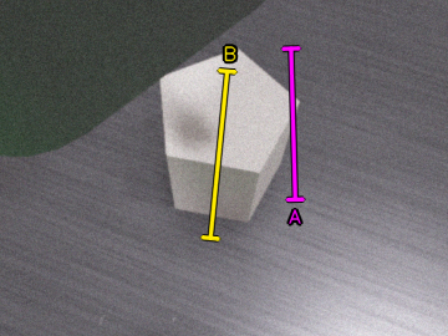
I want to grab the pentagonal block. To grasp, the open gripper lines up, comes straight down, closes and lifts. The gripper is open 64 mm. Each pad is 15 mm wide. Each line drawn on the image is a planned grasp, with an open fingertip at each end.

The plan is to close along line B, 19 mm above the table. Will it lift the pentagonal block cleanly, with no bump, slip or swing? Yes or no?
Yes
